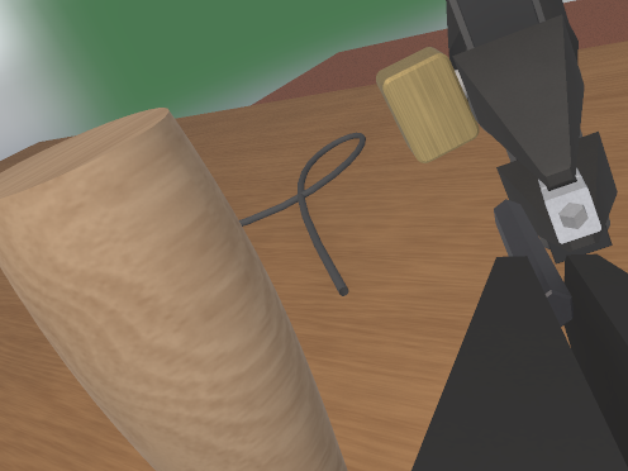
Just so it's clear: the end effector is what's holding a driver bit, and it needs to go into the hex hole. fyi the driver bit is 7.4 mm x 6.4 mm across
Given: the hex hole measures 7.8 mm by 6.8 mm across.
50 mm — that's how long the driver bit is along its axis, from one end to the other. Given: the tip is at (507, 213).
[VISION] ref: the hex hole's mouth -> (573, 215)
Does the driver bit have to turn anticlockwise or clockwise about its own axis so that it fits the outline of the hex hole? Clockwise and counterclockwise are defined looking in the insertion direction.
Anticlockwise

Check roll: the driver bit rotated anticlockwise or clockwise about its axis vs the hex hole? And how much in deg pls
12 degrees clockwise

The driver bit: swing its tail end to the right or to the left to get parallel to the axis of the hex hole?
Left

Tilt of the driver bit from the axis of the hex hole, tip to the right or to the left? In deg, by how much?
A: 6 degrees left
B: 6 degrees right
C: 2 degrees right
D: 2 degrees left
A

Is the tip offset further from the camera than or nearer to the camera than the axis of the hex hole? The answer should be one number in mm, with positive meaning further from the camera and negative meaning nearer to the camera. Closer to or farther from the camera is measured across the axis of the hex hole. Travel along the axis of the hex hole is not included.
-10

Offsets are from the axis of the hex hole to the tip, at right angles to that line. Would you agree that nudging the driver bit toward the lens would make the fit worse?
Yes

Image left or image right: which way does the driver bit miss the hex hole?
Image left
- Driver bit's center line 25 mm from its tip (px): (526, 252)
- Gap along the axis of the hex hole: 15 mm
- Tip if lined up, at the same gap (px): (581, 236)
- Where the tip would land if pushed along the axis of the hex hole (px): (505, 194)
